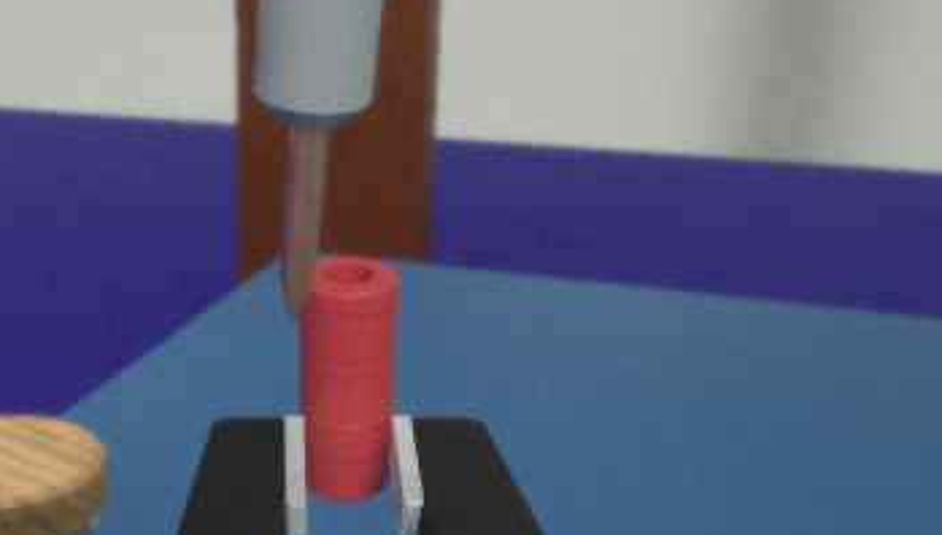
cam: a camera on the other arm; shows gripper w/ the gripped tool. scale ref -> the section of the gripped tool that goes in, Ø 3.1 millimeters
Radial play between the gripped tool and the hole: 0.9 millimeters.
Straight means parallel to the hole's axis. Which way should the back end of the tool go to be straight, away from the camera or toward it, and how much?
Away from the camera, 4 degrees.
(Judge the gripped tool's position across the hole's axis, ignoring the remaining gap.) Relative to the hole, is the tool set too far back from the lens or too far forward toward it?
Too far forward toward the lens, 14.3 mm.
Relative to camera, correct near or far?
Far
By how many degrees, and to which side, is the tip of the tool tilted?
4° to the left
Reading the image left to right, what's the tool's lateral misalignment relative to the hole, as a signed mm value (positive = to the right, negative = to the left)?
-5.0 mm
